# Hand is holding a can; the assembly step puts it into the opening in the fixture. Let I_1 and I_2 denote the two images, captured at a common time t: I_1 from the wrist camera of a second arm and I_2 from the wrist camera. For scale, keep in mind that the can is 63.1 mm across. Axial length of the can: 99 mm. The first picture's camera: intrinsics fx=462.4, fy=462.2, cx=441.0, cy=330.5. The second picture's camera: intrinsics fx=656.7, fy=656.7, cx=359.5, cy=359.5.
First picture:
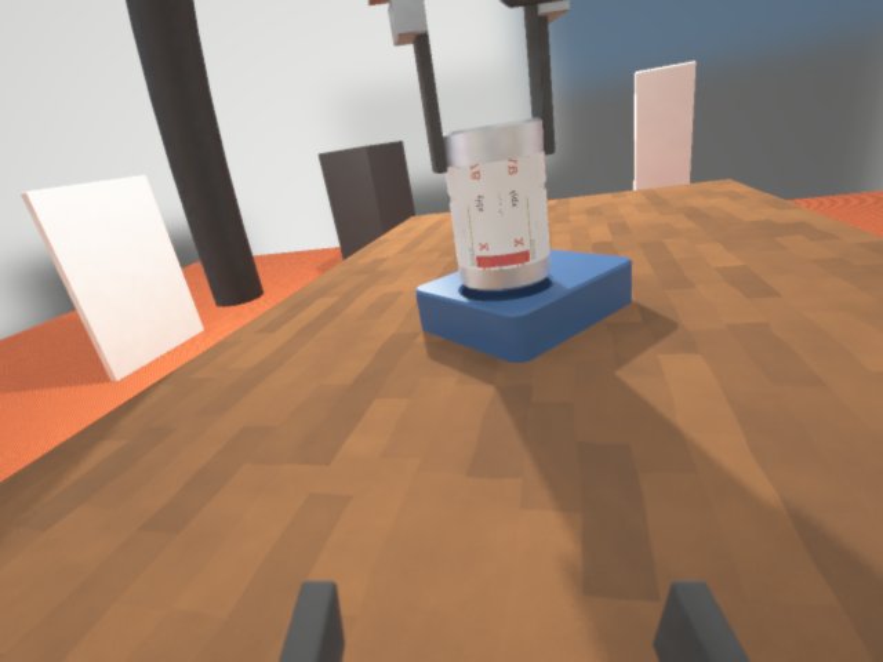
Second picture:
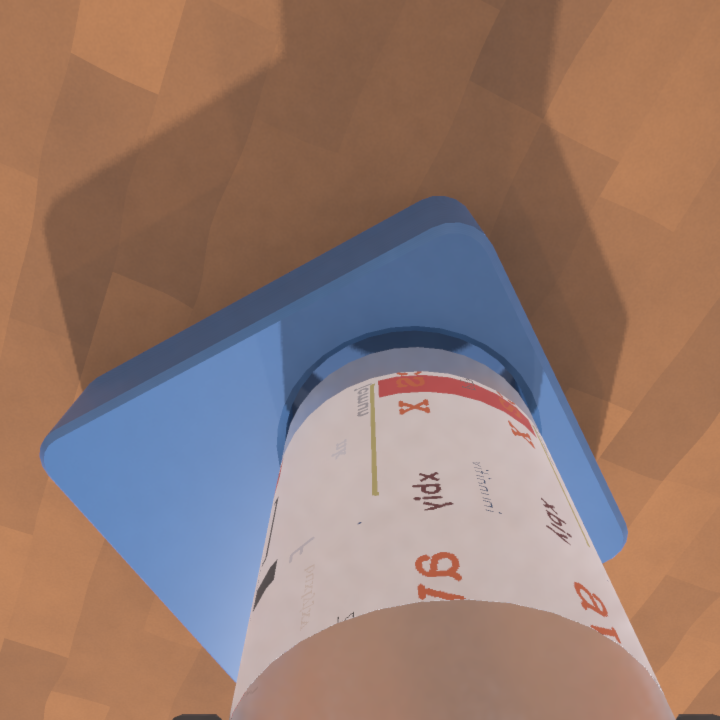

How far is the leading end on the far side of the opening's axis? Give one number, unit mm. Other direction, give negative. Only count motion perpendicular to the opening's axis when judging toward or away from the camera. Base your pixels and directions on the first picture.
-0.5
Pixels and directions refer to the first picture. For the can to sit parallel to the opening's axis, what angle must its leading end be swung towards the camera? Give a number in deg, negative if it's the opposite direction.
0.2
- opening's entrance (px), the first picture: (505, 284)
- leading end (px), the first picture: (505, 276)
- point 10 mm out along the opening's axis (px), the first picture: (504, 270)
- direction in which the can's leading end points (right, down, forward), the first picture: [0.15, 0.91, 0.39]
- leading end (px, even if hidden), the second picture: (410, 459)
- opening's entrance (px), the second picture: (409, 448)
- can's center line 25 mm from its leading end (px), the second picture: (418, 523)
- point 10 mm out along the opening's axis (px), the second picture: (411, 470)
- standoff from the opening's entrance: 5.7 mm
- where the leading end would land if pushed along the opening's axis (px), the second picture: (409, 447)
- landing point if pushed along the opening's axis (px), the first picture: (505, 284)
